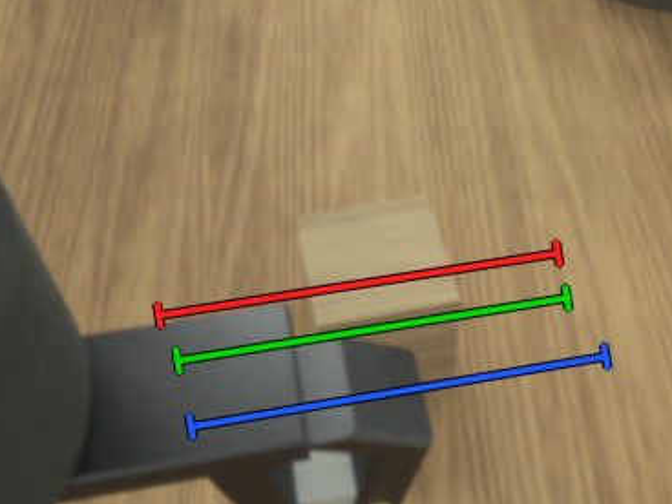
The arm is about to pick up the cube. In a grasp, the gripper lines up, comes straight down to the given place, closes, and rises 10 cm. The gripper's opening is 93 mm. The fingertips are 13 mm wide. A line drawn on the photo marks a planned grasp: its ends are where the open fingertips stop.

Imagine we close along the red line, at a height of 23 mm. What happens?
It's held firmly, and lifts cleanly.
